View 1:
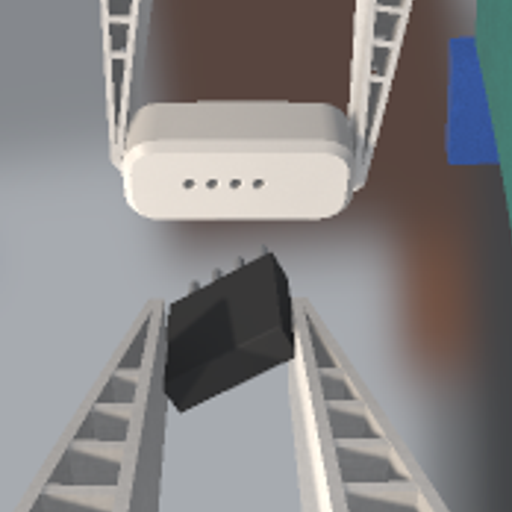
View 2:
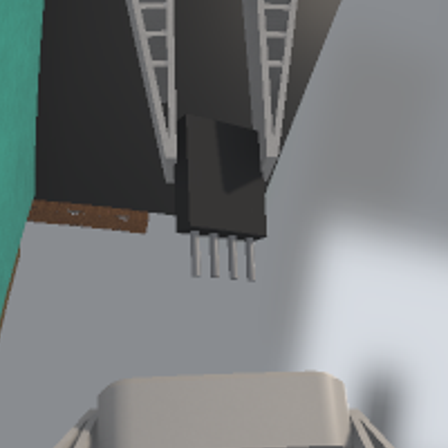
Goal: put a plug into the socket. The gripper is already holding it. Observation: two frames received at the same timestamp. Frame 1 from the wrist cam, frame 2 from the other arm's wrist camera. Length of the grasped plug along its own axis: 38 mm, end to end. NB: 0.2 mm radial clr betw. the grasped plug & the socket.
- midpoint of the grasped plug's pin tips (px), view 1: [228, 267]
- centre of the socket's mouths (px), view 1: [224, 184]
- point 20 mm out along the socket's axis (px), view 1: [224, 248]
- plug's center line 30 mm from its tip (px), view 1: [228, 344]
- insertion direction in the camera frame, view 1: [-0.02, -0.79, 0.62]
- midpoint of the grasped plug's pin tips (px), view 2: [224, 278]
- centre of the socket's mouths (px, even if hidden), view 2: [236, 390]
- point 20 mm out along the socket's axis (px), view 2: [229, 308]
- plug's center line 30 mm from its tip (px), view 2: [219, 156]
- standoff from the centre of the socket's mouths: 27.0 mm
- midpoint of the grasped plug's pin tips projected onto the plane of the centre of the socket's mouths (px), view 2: [233, 386]
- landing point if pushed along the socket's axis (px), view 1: [228, 178]
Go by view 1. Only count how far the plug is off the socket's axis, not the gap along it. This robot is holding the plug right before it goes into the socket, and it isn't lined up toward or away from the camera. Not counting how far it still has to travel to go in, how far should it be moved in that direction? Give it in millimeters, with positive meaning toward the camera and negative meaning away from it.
-1.9 mm
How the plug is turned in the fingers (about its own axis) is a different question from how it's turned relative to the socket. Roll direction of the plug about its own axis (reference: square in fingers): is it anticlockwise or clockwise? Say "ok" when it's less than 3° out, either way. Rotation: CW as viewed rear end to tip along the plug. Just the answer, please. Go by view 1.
anticlockwise
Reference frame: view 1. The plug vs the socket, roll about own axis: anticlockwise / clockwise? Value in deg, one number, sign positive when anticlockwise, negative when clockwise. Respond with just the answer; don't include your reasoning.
30
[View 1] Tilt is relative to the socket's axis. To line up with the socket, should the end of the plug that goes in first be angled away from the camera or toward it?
toward
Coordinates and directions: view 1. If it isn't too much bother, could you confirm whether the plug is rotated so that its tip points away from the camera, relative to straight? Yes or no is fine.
Yes
